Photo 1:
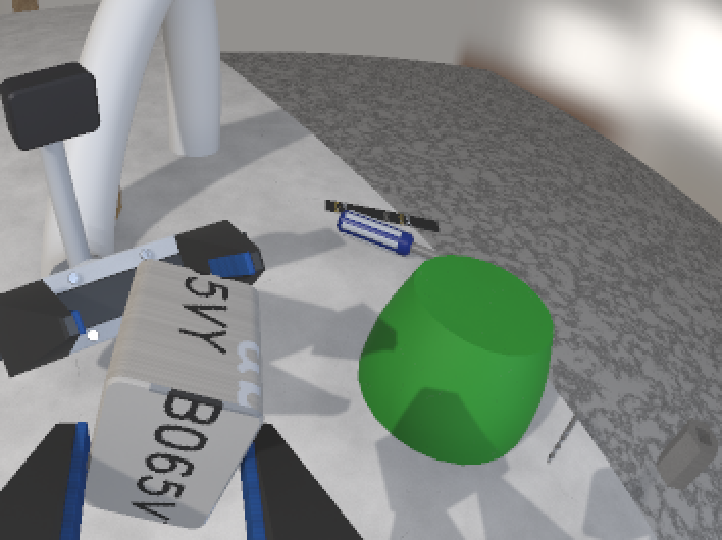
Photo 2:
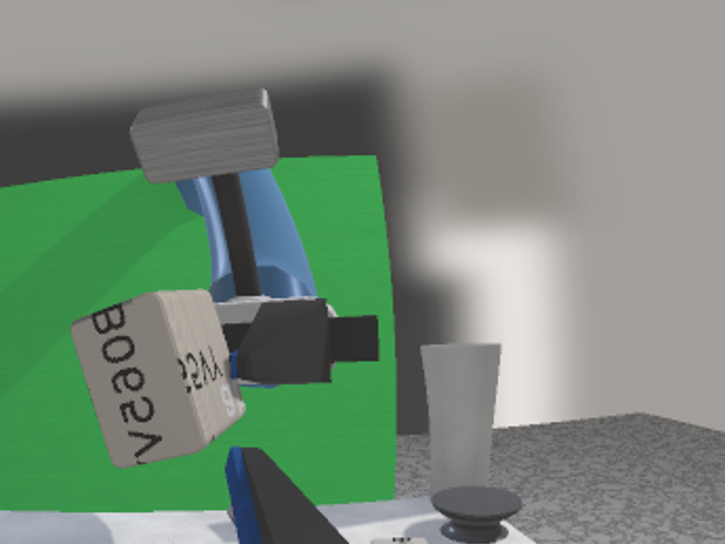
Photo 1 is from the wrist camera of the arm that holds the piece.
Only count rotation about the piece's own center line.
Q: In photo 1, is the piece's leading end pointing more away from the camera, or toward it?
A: Away
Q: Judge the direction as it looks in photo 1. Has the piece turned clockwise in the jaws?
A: Yes
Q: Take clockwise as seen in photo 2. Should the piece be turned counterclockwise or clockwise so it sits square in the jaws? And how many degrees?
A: 14 deg clockwise
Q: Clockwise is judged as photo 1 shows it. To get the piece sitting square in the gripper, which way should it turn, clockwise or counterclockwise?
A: Counterclockwise
